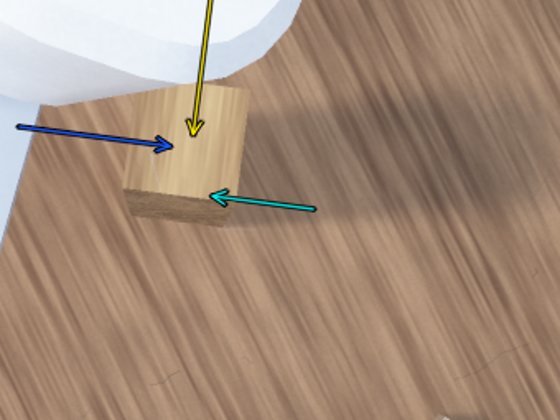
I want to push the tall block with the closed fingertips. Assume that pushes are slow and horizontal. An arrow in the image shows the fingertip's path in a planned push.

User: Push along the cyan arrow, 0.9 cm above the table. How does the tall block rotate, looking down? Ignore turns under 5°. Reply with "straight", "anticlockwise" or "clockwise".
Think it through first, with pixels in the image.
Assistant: The push goes from (313, 209) to (212, 196).
In the image, it goes mostly left.
The center of mass is at (184, 159). Projected to the push's height, it's at (183, 172).
The push's line passes below the center of mass.
Pushing left, below the center of mass, turns it clockwise.
Answer: clockwise
